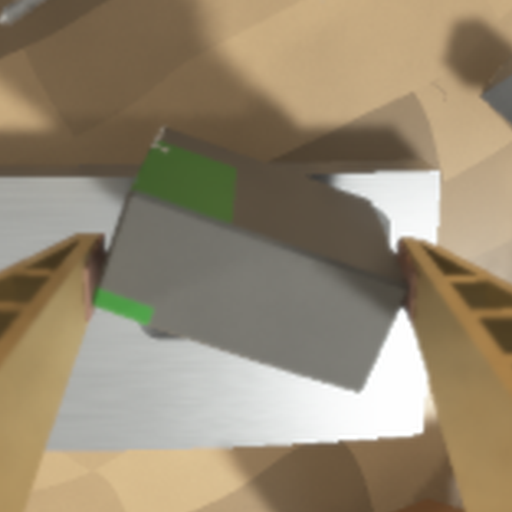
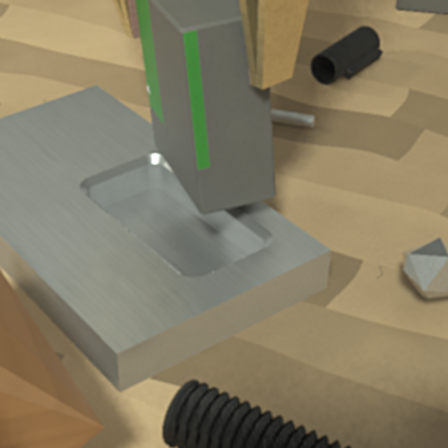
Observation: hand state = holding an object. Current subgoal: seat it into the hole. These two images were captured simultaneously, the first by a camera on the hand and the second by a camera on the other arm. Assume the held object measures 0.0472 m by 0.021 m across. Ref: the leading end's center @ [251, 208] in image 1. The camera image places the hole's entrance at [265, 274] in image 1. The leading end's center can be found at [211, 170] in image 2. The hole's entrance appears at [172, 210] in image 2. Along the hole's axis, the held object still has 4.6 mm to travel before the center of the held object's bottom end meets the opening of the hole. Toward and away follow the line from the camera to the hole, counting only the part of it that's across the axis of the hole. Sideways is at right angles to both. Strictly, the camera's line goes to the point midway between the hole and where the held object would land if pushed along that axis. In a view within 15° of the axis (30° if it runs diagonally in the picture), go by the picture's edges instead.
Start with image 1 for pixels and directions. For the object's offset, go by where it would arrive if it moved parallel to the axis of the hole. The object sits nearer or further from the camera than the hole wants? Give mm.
Nearer, 17 mm.
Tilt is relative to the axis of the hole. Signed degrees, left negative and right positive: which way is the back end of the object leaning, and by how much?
-8°
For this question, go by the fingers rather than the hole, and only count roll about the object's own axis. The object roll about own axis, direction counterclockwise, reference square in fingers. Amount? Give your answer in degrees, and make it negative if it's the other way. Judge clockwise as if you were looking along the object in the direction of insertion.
-19
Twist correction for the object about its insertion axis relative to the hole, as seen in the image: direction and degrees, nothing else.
counterclockwise 19°
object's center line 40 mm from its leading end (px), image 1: [250, 277]
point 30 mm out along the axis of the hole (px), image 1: [287, 326]
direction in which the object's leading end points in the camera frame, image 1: [0.02, -0.15, 0.99]
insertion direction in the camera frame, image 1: [-0.11, -0.12, 0.99]
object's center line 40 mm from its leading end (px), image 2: [198, 30]
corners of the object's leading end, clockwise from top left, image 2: [157, 146], [219, 131], [273, 197], [203, 215]
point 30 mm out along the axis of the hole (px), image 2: [171, 112]
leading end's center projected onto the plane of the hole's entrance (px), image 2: [211, 184]
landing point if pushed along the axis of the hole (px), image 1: [248, 202]
